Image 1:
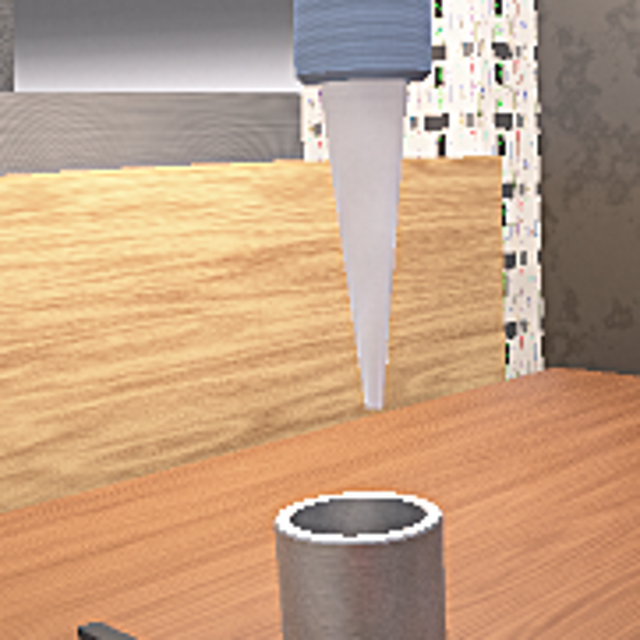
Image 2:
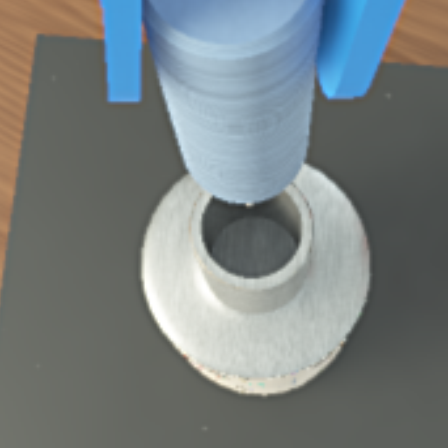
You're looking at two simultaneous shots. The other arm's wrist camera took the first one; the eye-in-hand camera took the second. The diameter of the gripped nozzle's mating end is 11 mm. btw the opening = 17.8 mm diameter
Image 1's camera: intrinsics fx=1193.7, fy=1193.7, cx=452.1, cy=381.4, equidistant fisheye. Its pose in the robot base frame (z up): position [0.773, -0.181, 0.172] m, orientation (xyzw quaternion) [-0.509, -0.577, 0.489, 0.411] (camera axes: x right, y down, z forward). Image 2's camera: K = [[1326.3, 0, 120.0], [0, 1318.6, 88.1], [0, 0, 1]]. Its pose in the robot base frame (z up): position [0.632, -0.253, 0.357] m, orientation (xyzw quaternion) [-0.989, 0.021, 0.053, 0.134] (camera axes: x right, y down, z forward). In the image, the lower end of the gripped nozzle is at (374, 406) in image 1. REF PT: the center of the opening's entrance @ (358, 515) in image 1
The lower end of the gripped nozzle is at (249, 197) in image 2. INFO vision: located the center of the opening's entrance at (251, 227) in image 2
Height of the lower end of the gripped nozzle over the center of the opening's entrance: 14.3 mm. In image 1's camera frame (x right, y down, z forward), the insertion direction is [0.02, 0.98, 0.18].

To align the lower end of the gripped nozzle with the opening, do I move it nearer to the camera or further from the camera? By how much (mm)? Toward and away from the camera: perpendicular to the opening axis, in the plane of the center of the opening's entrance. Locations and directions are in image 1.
Further, 0.7 mm
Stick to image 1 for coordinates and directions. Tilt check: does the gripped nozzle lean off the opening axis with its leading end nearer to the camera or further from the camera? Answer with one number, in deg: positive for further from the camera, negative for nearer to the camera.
0
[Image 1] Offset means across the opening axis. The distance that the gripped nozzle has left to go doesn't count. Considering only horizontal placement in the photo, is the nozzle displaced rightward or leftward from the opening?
It's displaced rightward.
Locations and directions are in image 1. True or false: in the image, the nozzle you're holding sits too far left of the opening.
False
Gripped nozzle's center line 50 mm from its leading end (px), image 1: (361, 4)
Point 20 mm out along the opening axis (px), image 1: (351, 361)
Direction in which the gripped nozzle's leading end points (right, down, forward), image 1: [0.02, 0.98, 0.18]
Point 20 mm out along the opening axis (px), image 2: (249, 207)
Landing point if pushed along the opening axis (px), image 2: (250, 212)
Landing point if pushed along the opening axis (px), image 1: (378, 516)
